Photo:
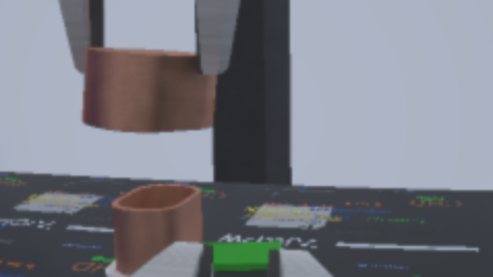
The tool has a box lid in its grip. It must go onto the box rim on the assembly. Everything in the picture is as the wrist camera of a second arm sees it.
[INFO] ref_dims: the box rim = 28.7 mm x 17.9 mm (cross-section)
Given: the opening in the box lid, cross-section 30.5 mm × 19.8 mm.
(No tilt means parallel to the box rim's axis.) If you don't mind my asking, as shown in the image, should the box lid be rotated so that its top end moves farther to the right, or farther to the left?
Its top end should move 6° farther to the left.
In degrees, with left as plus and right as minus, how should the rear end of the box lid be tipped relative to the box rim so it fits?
+6°
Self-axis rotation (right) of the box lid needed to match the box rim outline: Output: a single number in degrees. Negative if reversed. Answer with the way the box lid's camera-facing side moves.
+26
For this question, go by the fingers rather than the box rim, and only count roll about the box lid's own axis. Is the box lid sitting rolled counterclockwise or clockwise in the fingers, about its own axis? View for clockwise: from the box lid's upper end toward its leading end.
Clockwise
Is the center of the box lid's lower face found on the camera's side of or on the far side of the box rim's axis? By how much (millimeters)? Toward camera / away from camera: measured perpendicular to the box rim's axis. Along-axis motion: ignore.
Unclear from this view: somewhere between 2.0 mm to the far side and 12.0 mm to the far side. I'd look again from closer, or from another side.
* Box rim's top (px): x=157, y=196
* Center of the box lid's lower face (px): x=148, y=123
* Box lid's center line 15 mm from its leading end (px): x=152, y=64
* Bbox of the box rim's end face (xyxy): [112, 184, 200, 211]
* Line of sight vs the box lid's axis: 82°
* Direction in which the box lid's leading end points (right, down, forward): [-0.08, 0.99, 0.12]
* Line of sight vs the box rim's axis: 76°
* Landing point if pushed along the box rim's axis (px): x=151, y=193
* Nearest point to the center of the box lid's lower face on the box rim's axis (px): x=154, y=125
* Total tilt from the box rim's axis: 6°
